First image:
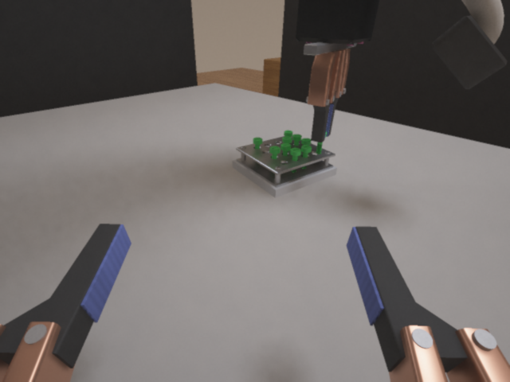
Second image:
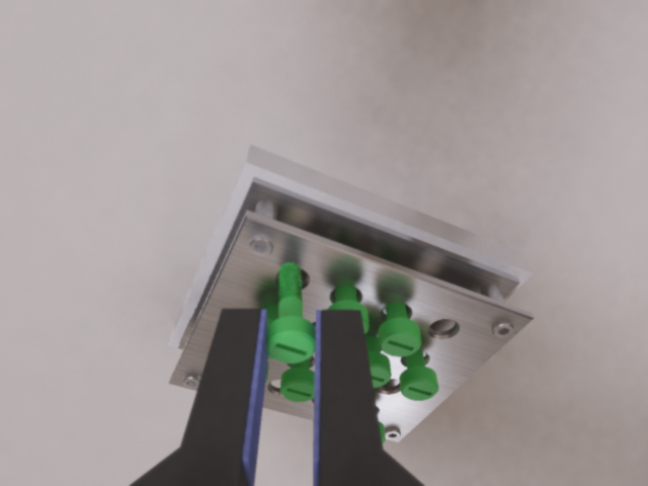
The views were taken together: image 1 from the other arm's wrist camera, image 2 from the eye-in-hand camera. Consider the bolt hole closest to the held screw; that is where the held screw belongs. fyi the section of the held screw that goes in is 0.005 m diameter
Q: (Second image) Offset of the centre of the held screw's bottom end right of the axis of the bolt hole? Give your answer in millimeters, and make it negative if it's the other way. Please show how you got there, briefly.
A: Tip at (290, 270), bolt hole at (292, 279)
Gap along the axis ≈ 0.3 mm
Pushed straight in, it lands at (290, 269)
Its miss has a component of 3.4 px left
Scale that way ≈ 4.48 px/mm
Offset = 3.4 / 4.48 = 0.8 mm
So: -0.8

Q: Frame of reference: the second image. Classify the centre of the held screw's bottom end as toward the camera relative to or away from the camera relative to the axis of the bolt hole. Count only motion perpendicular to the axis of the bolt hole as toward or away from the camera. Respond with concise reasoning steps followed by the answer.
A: The second image: tip at (290, 270), bolt hole at (292, 279)
The first image: tip at (318, 153), bolt hole at (315, 152)
Let g be the gap along the axis, d the offset away from the second image's camera, and s the offset to the right in the second image
s ≈ -0.8 mm
In the second image it looks -2.0 mm out along the axis: 0.7 g + 0.71 d = -2.0
In the first image it looks 3.1 mm across the axis (right is positive): -0.93 d - 0.36 s = 3.1
Solving: g = 0.2 mm, d = -3.0 mm
So: toward

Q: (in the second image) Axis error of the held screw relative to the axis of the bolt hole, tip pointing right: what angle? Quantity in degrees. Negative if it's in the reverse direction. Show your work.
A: Tip at (290, 270)
20 mm back along its center line: (291, 340)
If it were straight, that would be at (284, 341)
The difference has a component of 6.9 px right
At about 5.22 px/mm, that's 6.9 / 5.22 = 1.3 mm
Its back end leans asin(1.3 / 20) = 4° that way, so its tip points left
So: -4

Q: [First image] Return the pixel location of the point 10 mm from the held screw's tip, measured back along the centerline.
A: (319, 143)

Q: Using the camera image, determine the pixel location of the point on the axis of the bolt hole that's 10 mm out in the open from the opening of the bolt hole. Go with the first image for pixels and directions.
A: (316, 143)

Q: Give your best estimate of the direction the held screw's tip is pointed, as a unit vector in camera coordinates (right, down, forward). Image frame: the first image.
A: [0.00, 0.82, 0.57]

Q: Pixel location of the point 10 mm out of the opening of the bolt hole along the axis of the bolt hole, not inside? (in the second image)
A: (290, 312)

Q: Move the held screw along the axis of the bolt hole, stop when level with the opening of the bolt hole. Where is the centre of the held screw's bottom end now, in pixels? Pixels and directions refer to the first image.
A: (318, 153)

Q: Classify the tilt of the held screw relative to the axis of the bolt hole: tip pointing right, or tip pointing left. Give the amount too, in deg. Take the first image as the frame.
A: 0 deg
